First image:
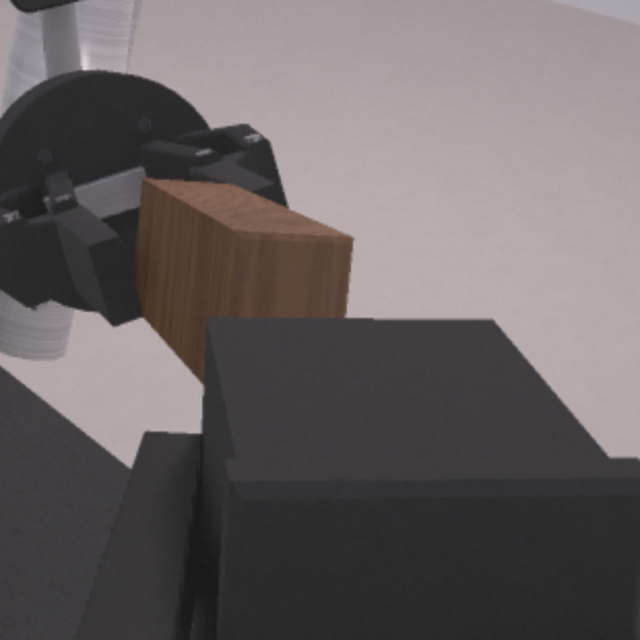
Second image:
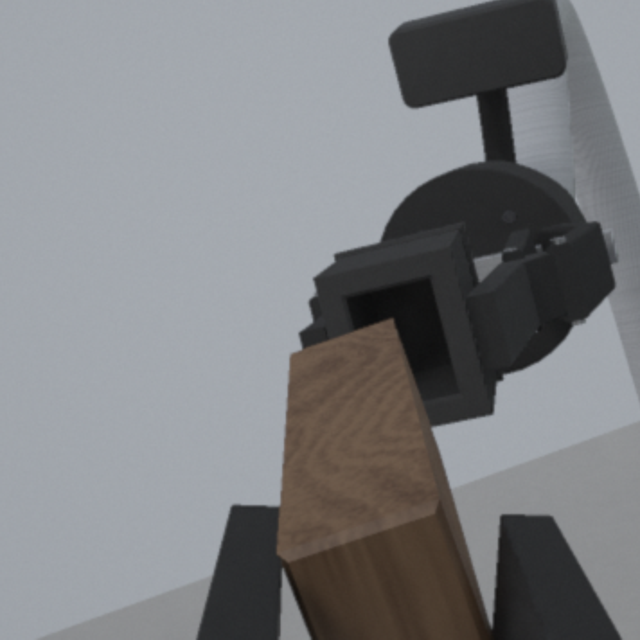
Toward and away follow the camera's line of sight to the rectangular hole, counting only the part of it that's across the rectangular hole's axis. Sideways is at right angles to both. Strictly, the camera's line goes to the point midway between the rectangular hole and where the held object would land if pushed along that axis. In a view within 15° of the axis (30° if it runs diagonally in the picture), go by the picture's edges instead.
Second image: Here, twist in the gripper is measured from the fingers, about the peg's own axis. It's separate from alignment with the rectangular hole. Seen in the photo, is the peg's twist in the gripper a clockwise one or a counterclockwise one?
It's a counterclockwise twist.
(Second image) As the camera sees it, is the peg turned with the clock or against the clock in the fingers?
against
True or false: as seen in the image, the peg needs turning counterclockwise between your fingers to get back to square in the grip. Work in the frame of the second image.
False
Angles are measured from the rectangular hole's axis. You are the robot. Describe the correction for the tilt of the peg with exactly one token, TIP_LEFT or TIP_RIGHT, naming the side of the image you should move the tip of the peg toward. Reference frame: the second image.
TIP_RIGHT
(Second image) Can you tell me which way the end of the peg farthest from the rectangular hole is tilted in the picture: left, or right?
Right
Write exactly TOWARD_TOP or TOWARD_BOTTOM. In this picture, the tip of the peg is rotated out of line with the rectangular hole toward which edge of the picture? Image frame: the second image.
TOWARD_TOP
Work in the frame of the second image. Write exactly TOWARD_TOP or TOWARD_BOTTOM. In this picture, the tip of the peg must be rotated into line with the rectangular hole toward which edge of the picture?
TOWARD_BOTTOM
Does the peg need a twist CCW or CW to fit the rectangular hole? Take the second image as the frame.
It needs a 4° twist CW.
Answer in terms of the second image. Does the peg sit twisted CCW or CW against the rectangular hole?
It sits twisted 4° CCW.
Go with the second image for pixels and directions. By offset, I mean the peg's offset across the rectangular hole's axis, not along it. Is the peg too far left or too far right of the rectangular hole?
left
